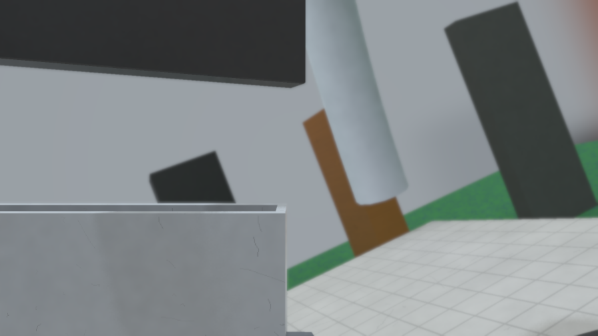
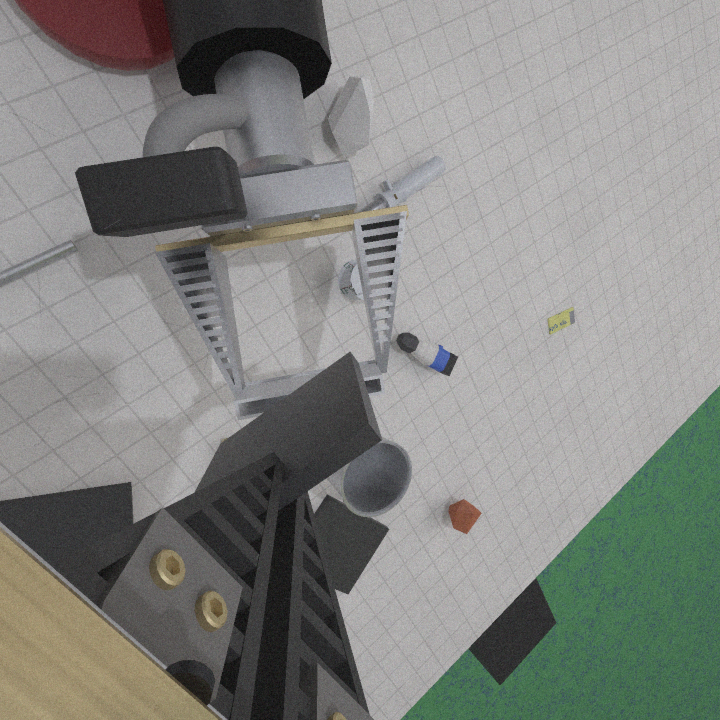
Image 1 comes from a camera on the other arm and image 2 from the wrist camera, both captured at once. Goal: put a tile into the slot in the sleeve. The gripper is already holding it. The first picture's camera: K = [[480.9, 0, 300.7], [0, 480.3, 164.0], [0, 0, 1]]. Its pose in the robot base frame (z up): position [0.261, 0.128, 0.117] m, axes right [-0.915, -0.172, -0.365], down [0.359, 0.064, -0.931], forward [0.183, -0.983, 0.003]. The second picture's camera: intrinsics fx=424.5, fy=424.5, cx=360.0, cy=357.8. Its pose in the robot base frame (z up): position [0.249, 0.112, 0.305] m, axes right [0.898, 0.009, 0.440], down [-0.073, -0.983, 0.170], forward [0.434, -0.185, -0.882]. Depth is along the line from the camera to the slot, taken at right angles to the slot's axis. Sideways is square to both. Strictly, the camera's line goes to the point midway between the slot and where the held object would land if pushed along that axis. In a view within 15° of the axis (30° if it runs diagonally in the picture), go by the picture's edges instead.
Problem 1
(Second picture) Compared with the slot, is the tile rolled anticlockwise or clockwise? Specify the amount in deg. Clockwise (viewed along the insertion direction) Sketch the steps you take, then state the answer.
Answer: Across its leading end, its midline runs from (284, 397) to (293, 408)
Matched to the slot, that would run from (287, 396) to (290, 409)
So it's rolled about 26° anticlockwise
Final answer: Anticlockwise, 26 degrees
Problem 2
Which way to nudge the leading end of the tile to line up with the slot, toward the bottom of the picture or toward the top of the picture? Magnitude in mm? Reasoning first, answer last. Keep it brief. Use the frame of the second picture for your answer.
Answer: Leading end at (288, 403), slot at (310, 397)
Gap along the axis ≈ 22.0 mm
Pushed straight in, it lands at (293, 390)
Its miss has a component of 7.5 px toward the top of the picture
Scale that way ≈ 2.09 px/mm
Offset = 7.5 / 2.09 = 3.6 mm
Final answer: Down, 3.6 mm
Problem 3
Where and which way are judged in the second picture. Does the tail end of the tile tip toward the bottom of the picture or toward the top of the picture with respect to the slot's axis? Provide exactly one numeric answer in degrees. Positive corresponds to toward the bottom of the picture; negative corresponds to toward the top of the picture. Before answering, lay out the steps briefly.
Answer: Leading end at (288, 403)
30 mm back along its center line: (281, 433)
If it were straight, that would be at (280, 427)
The difference has a component of 6.6 px toward the bottom of the picture
At about 2.79 px/mm, that's 6.6 / 2.79 = 2.4 mm
Its tail end leans asin(2.4 / 30) = 5° that way, so its leading end points toward the top of the picture
Final answer: +5
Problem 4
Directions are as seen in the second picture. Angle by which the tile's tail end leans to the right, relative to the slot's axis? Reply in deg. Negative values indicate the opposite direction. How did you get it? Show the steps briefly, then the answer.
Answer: Leading end at (288, 403)
30 mm back along its center line: (281, 433)
If it were straight, that would be at (280, 427)
The difference has a component of 1.0 px to the right
At about 2.95 px/mm, that's 1.0 / 2.95 = 0.3 mm
Its tail end leans asin(0.3 / 30) = 1° that way, so its leading end points to the left
Final answer: +1
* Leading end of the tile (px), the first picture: (101, 70)
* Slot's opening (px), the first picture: (75, 208)
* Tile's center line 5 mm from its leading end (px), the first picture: (101, 37)
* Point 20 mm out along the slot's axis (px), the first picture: (70, 86)
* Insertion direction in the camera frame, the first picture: [0.00, 1.00, 0.08]
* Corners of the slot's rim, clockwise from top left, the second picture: (237, 403), (379, 378), (381, 391), (240, 416)
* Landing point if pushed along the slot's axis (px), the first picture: (106, 213)
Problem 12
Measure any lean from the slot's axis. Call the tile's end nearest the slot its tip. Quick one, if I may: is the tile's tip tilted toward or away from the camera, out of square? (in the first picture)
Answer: Toward
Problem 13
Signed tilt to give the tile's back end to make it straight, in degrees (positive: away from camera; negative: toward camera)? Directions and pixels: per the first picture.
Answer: -4°
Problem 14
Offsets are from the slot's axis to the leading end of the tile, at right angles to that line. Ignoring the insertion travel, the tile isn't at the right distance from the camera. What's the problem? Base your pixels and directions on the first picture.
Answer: It's too close to the camera.
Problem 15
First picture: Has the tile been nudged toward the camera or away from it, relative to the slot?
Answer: Toward it
